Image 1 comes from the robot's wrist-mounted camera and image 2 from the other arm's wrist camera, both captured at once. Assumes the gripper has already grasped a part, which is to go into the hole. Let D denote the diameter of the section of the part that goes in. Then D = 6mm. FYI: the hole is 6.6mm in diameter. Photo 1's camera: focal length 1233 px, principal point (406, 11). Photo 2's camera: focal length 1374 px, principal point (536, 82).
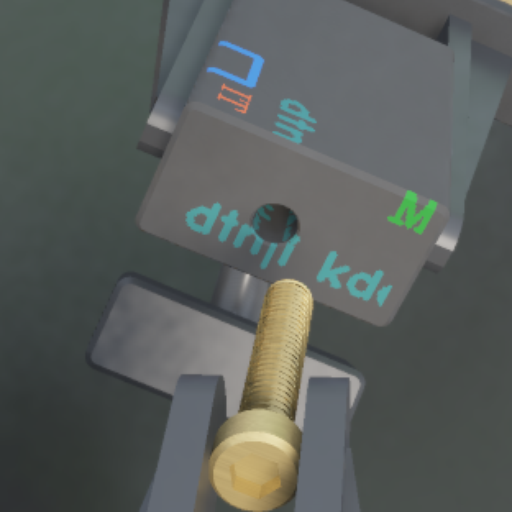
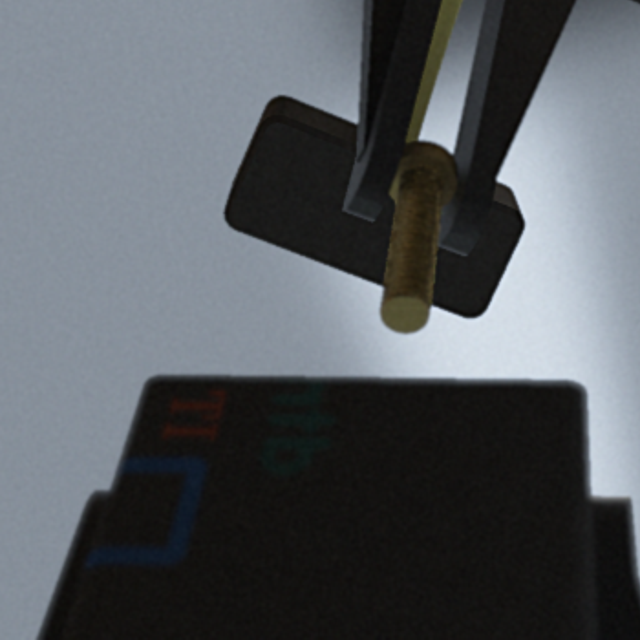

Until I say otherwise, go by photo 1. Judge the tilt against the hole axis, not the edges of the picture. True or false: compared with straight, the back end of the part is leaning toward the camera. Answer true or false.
true
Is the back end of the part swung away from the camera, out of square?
No
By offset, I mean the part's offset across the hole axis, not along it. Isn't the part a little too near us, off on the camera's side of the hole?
Yes
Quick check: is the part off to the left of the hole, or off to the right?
It's off to the right.
